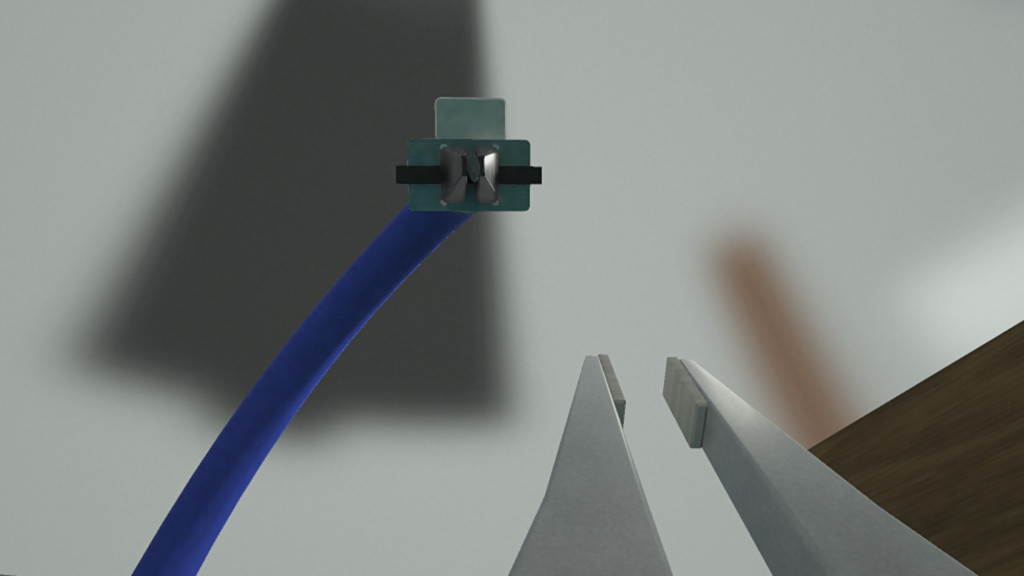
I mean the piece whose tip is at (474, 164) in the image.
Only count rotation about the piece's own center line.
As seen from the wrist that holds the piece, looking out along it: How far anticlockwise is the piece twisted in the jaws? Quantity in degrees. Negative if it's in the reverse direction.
-16
